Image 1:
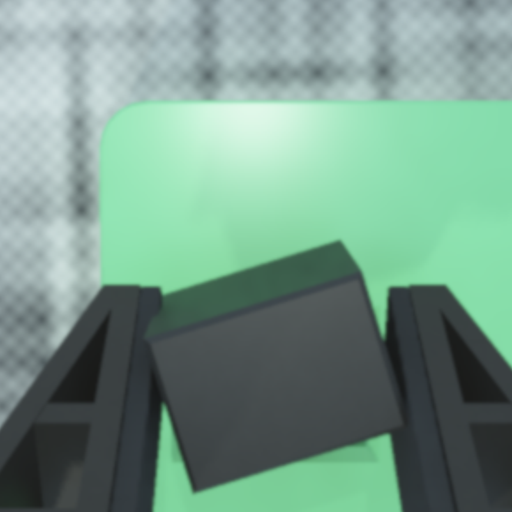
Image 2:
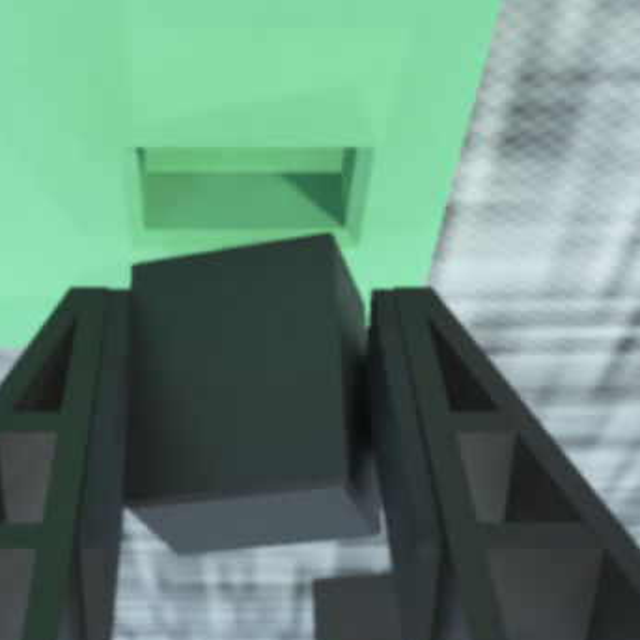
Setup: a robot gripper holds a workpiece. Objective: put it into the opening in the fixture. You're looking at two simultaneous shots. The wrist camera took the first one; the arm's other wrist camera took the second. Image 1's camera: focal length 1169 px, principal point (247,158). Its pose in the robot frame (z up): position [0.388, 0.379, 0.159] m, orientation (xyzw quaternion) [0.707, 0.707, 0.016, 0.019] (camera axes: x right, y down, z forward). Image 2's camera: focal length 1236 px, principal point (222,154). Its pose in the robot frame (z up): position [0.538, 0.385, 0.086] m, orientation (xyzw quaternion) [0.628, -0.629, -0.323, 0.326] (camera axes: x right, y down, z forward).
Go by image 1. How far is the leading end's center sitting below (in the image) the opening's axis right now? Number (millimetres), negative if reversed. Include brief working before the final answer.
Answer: Leading end at (271,329), opening at (275,384)
Gap along the axis ≈ 5.5 mm
Pushed straight in, it lands at (270,321)
Its miss has a component of 62.7 px up in the image
Scale that way ≈ 7.83 px/mm
Offset = 62.7 / 7.83 = 8.0 mm
So: -8.0
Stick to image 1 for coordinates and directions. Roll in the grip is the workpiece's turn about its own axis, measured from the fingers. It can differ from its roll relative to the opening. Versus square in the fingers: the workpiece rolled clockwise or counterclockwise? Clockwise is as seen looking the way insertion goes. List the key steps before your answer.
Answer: Across its leading end, its midline runs from (188,355) to (355,303)
Square in the fingers, that would run from (183,329) to (358,329)
So it's rolled about 17° counterclockwise
So: counterclockwise
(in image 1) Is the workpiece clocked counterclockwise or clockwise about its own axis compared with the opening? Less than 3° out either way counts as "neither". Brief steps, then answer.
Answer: Across its leading end, its midline runs from (188,355) to (355,303)
Matched to the opening, that would run from (183,329) to (358,329)
So it's rolled about 17° counterclockwise
So: counterclockwise
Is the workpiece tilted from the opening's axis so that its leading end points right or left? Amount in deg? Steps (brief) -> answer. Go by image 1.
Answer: Leading end at (271,329)
20 mm back along its center line: (275,366)
If it were straight, that would be at (274,367)
The difference has a component of 0.8 px right
At about 9.56 px/mm, that's 0.8 / 9.56 = 0.1 mm
Its tail end leans asin(0.1 / 20) = 0° that way
So: 0°
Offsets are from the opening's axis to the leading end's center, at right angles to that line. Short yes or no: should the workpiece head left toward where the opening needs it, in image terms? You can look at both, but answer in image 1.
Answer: No
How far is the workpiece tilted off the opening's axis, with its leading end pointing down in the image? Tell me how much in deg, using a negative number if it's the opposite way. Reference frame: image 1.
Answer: 0
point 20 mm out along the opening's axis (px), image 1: (279,428)
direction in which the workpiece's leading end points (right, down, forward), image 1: [0.00, -0.05, 1.00]
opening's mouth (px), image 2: (245,200)
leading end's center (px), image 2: (251,280)
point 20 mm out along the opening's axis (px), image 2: (249,367)
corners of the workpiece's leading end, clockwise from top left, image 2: (138,262), (328,231), (358,297), (182,322)
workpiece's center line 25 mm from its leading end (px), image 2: (254,497)
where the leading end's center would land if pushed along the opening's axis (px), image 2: (250,238)
